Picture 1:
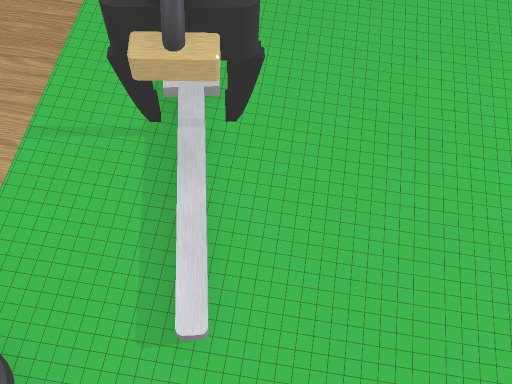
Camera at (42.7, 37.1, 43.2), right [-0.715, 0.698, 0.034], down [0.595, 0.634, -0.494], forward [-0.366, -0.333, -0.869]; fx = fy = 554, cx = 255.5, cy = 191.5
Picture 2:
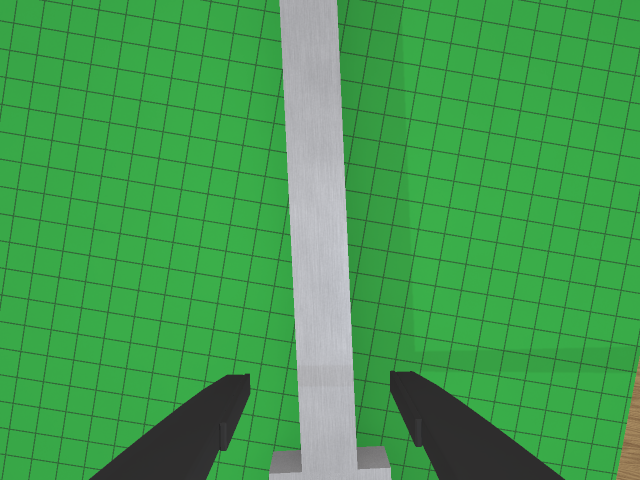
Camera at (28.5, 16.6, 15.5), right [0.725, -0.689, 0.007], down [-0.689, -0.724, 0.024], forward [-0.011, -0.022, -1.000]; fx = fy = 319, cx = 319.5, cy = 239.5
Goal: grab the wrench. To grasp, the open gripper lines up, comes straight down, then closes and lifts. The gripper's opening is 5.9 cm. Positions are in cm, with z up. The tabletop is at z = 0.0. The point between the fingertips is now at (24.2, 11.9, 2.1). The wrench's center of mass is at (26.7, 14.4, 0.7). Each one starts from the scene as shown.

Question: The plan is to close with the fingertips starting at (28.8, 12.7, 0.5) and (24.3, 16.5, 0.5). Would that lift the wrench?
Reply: Yes

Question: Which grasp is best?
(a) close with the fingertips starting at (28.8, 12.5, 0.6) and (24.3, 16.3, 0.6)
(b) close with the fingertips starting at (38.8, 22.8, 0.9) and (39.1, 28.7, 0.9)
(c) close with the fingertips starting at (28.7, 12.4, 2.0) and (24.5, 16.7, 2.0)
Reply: (a)

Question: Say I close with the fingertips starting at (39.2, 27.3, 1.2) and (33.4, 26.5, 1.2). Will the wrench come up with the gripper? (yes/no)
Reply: no
